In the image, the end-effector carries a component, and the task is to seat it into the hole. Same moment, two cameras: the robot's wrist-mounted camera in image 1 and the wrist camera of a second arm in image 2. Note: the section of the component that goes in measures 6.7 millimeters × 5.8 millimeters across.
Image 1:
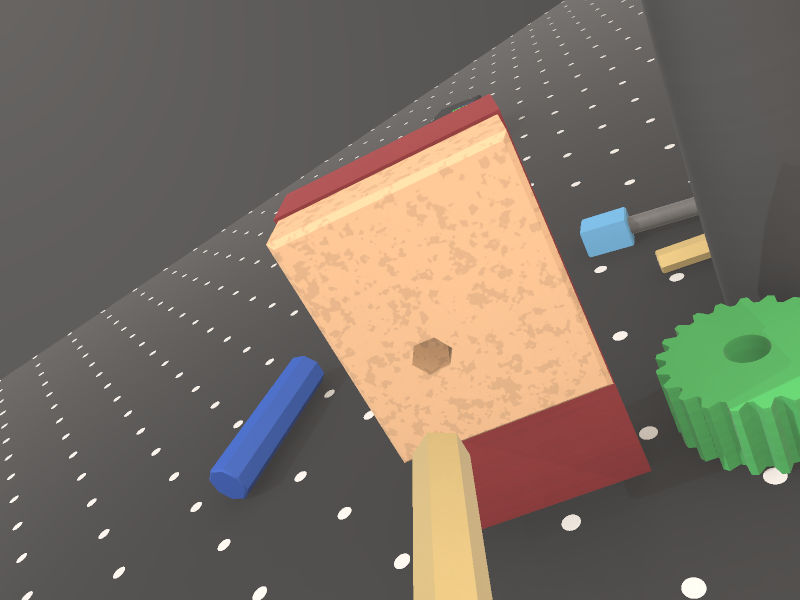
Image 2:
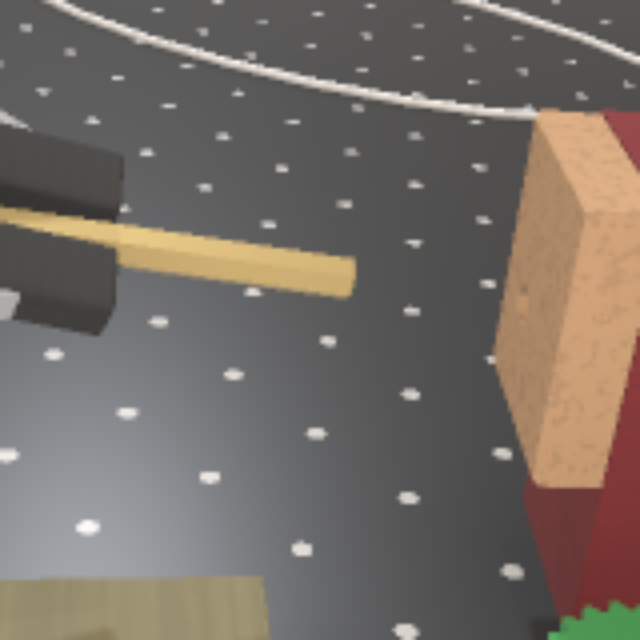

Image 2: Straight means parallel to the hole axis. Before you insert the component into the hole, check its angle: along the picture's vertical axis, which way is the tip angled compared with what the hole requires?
Down
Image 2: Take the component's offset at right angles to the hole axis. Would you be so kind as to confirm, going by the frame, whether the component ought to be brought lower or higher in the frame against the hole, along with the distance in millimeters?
Lower, 2.5 mm
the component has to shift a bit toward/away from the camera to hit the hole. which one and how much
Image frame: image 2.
away, 3.6 mm
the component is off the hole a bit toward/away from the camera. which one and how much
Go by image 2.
toward, 3.6 mm
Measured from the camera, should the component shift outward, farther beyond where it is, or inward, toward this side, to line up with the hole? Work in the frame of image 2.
Outward
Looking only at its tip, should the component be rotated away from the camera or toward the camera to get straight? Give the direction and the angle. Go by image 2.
Toward the camera, 6°
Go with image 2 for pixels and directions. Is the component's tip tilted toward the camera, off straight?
No.
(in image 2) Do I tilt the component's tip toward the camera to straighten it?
Yes.
